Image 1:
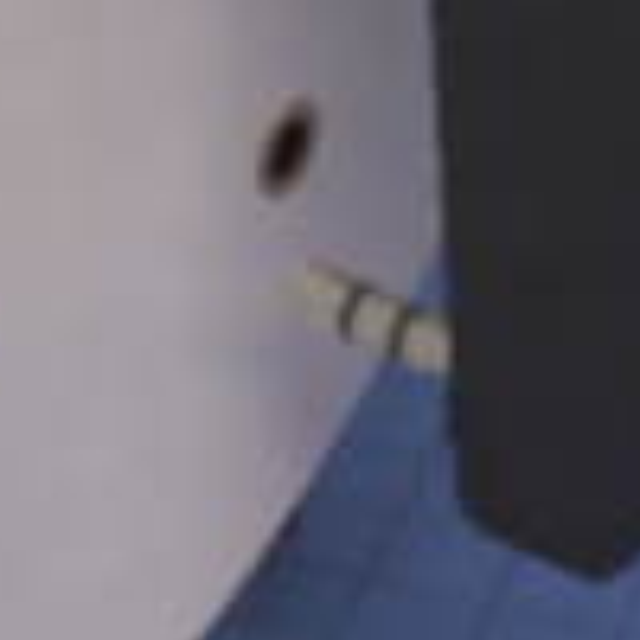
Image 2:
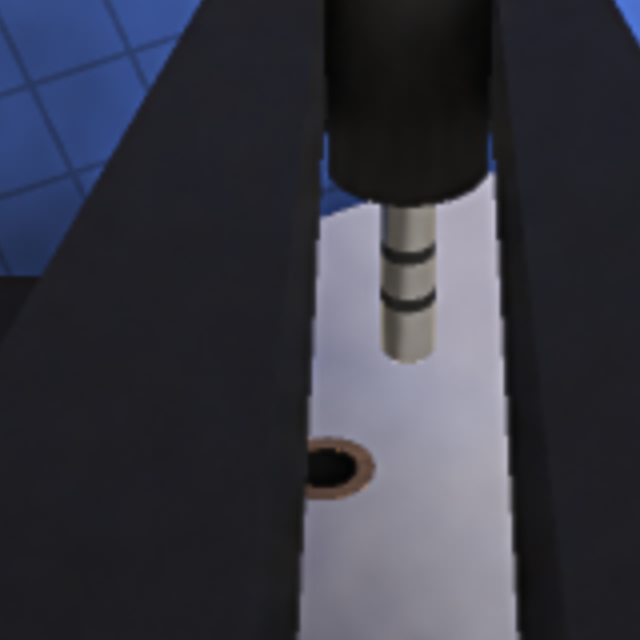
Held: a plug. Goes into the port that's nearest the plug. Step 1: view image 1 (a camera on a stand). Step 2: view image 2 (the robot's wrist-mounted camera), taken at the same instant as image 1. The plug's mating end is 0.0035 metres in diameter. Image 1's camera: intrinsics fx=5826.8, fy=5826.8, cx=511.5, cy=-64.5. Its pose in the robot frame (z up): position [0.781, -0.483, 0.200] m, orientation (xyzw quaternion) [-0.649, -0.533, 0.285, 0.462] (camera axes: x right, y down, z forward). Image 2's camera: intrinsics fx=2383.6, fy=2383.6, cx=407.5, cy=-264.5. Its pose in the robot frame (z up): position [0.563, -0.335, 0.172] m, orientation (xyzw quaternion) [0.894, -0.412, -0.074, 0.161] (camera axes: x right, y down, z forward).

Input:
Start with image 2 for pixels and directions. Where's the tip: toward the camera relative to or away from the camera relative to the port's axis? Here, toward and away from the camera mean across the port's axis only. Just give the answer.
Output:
away
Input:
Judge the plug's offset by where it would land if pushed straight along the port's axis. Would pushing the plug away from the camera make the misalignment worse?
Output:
Yes
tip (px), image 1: (296, 284)
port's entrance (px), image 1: (287, 149)
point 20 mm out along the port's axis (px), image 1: (569, 267)
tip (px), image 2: (407, 352)
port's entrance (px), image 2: (325, 468)
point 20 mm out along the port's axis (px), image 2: (321, 193)
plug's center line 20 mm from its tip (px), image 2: (407, 78)
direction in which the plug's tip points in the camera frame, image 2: [0.00, 0.94, 0.35]
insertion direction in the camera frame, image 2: [0.00, 0.94, 0.35]
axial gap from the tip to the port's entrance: 5 mm
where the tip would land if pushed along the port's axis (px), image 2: (407, 418)
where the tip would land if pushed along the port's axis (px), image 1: (226, 254)
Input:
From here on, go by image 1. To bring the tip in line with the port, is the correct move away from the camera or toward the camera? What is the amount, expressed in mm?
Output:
away, 2 mm
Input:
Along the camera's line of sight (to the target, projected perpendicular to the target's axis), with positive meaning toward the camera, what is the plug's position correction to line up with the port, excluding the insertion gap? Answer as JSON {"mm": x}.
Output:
{"mm": -2}
